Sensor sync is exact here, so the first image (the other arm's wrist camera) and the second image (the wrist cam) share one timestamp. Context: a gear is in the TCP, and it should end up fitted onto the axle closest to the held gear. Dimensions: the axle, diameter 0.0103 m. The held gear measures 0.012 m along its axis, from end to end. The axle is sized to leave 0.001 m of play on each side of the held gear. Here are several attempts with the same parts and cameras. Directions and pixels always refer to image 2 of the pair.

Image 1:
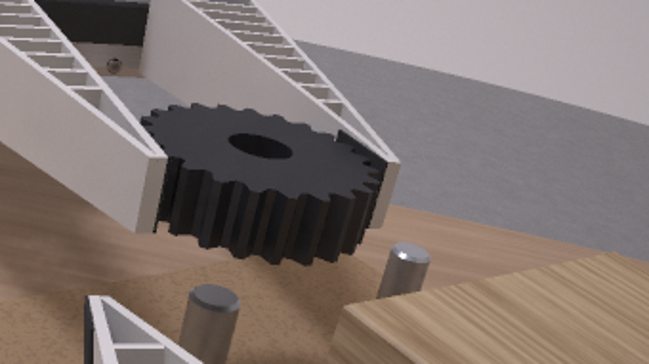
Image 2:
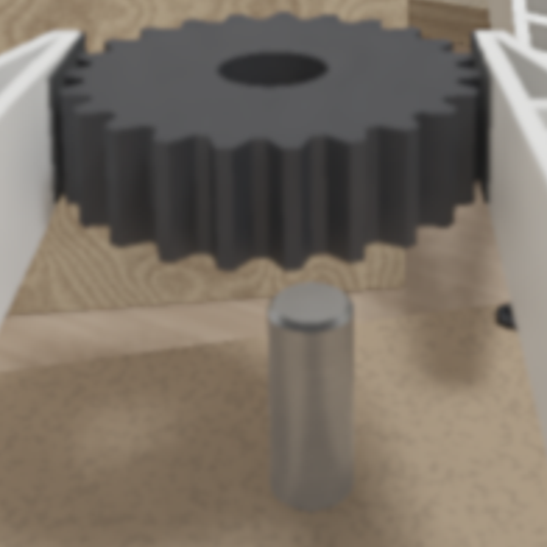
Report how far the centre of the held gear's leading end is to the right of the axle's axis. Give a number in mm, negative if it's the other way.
-4.0
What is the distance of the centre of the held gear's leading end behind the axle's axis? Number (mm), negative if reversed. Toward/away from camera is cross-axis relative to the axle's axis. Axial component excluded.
-2.4
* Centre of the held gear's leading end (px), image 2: (274, 172)
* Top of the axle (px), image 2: (310, 301)

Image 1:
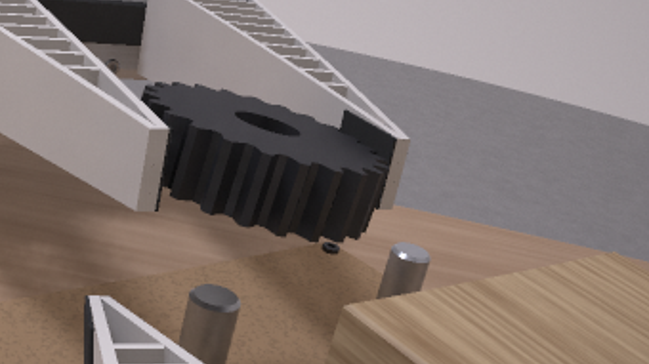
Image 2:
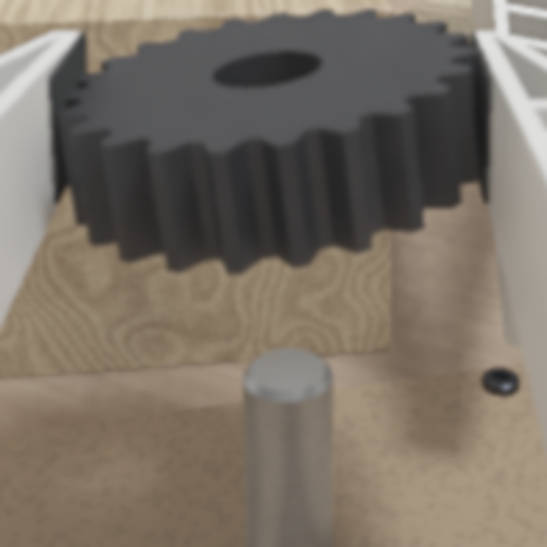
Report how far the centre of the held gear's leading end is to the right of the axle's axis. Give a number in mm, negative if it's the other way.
-0.5
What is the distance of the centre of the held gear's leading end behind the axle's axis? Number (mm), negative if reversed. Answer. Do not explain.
1.5
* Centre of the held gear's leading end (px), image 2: (281, 172)
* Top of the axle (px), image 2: (287, 369)

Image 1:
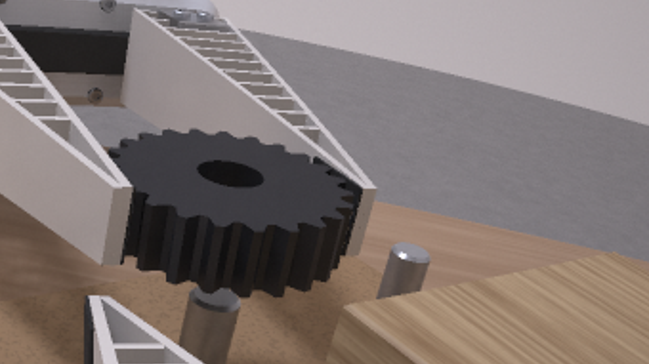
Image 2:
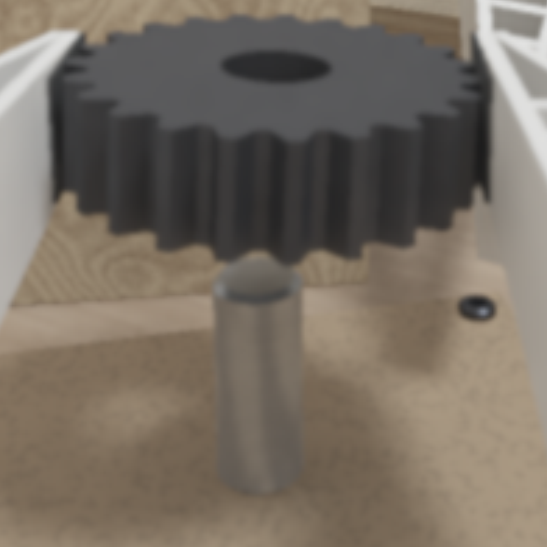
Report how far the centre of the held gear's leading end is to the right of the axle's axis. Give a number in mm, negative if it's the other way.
1.8
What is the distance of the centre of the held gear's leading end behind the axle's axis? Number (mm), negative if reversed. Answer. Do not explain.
-0.7
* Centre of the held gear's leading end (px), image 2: (272, 171)
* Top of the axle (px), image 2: (257, 275)

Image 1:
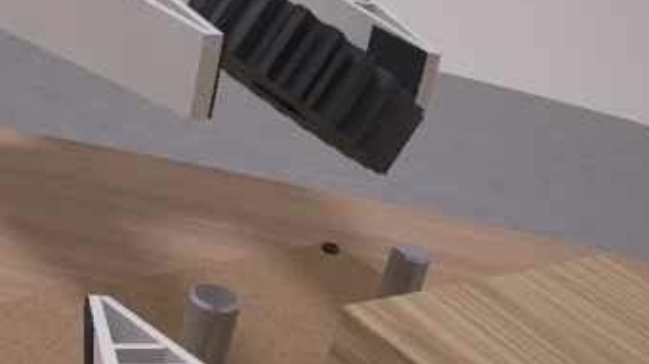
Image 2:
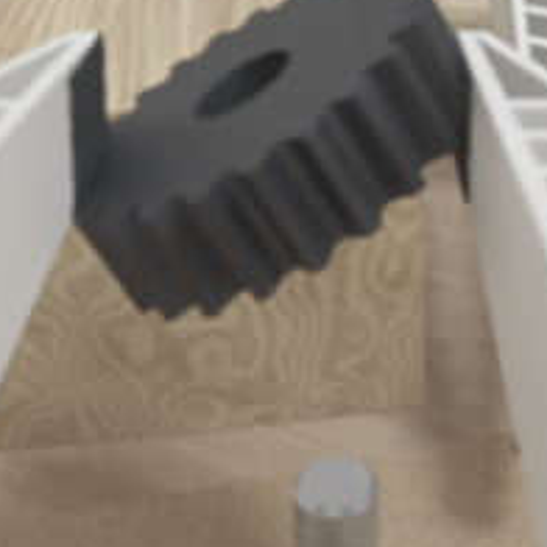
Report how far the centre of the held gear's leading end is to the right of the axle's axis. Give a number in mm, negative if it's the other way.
-3.2
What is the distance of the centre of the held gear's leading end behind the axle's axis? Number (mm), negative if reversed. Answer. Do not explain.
1.6
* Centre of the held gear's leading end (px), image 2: (299, 169)
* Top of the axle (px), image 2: (335, 480)
